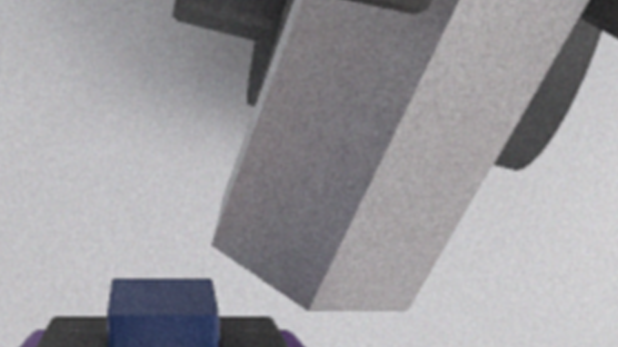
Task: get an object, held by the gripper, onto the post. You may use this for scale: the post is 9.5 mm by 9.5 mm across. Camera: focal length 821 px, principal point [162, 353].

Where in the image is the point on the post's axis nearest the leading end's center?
[162, 255]

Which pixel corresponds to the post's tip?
[162, 295]

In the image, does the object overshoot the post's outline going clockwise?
Yes.

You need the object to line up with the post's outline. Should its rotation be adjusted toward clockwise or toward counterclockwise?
It should be adjusted toward counterclockwise.

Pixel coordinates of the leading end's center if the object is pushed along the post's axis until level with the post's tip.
[306, 290]

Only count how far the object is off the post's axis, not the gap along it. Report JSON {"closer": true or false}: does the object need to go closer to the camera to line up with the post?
{"closer": true}

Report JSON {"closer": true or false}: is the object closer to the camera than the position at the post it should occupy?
{"closer": false}

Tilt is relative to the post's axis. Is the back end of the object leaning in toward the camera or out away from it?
toward

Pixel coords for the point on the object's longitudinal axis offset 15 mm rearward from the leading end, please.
[383, 91]
